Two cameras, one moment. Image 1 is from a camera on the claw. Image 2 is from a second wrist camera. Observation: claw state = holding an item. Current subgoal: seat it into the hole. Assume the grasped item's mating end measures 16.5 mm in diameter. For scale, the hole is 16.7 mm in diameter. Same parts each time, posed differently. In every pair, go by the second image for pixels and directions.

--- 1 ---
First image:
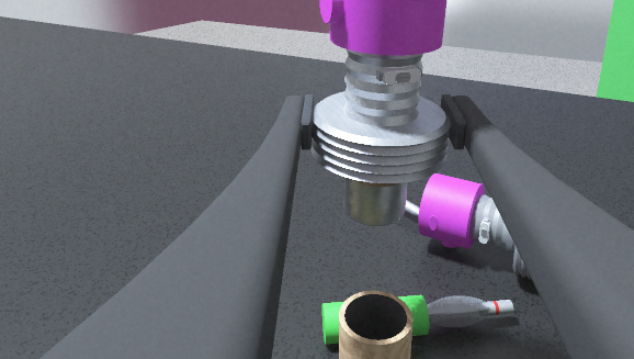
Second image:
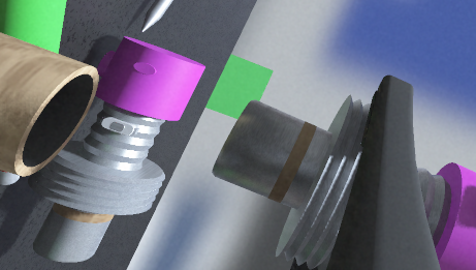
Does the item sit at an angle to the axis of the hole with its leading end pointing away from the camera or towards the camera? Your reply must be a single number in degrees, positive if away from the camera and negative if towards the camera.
1

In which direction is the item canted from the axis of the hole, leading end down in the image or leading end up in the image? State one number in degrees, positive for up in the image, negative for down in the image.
3

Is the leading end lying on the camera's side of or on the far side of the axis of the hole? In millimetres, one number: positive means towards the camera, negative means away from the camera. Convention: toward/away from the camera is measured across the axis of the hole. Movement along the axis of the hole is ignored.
-7.7
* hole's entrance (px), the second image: (60, 119)

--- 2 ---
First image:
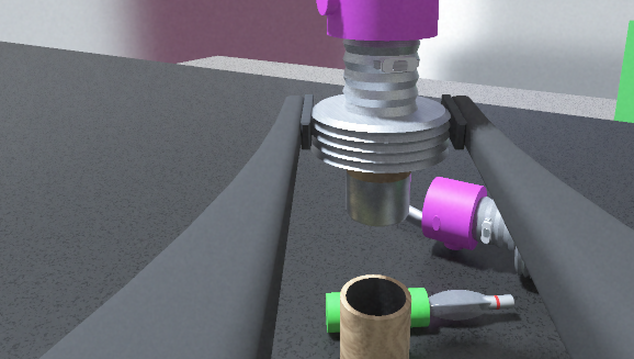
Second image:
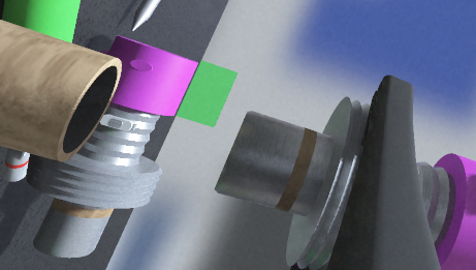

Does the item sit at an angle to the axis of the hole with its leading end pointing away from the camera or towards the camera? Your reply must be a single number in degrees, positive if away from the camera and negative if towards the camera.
0

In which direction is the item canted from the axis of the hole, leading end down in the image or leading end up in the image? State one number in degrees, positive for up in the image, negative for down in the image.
0

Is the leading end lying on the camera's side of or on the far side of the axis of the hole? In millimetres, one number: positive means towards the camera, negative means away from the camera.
0.1
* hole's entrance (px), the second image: (92, 108)

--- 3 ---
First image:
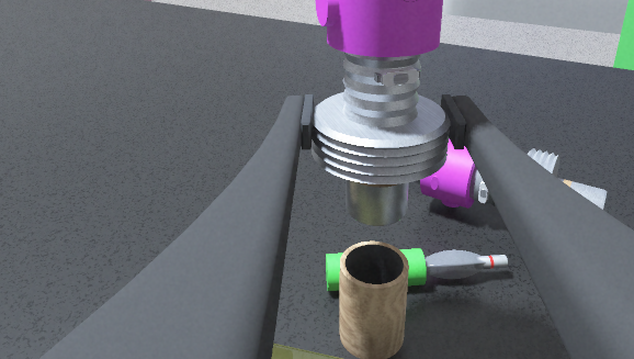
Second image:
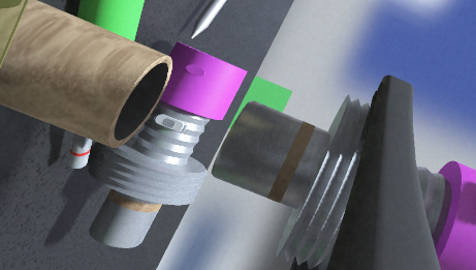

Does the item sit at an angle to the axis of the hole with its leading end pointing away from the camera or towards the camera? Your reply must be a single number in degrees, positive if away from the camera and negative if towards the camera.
0

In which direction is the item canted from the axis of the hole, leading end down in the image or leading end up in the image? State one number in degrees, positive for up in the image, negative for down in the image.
0

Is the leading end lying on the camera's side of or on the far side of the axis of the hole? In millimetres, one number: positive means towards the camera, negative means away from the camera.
0.0
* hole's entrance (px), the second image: (143, 100)
